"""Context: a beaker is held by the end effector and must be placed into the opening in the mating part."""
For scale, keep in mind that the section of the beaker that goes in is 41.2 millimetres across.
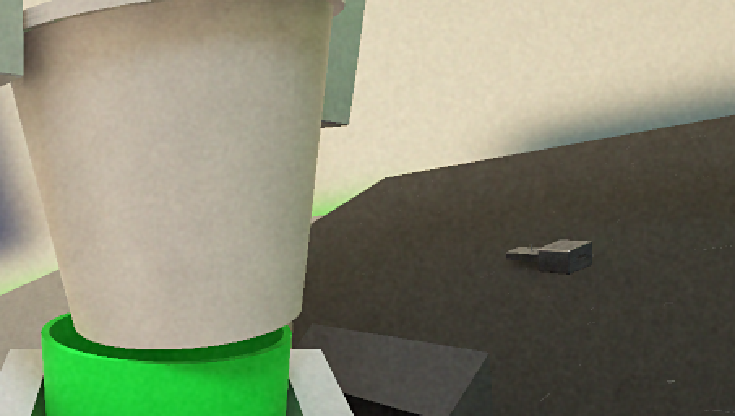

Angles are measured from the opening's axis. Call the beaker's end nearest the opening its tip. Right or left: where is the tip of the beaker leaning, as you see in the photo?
right

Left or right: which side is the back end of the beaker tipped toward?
Left

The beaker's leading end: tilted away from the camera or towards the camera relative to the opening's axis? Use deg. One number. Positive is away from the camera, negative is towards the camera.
4

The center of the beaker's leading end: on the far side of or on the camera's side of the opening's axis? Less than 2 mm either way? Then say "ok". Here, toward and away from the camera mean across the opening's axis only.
camera's side

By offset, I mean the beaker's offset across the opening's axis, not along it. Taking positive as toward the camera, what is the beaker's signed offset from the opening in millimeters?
+5.3 mm

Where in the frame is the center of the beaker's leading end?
[185, 310]

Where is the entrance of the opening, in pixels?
[165, 326]

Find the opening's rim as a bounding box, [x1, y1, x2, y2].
[49, 302, 283, 361]

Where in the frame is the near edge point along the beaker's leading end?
[188, 348]

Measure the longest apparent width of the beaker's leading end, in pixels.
228 px

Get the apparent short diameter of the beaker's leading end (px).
65 px

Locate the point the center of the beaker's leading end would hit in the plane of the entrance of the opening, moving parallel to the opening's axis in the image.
[185, 333]
